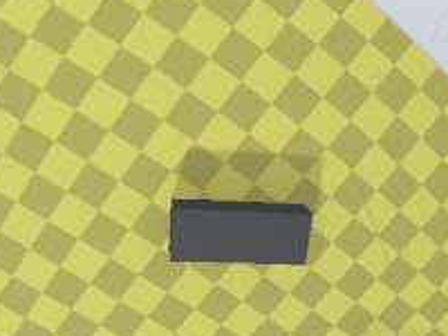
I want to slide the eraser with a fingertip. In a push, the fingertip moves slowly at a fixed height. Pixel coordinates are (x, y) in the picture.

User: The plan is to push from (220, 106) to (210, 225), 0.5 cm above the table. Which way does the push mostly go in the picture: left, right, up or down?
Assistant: down

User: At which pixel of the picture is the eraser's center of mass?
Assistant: (239, 232)

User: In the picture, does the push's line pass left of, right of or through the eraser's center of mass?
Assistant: Left of it

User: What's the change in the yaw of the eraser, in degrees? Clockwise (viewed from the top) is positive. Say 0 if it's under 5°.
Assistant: -33
